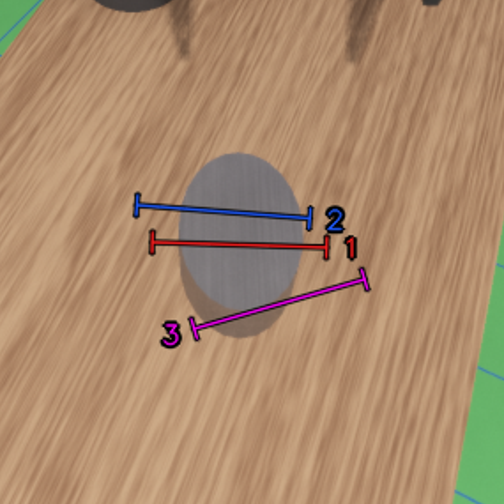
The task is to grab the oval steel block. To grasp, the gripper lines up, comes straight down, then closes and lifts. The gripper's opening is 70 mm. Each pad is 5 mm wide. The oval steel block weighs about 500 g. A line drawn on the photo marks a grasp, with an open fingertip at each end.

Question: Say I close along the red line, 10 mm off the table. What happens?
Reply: It's held firmly, and lifts cleanly.
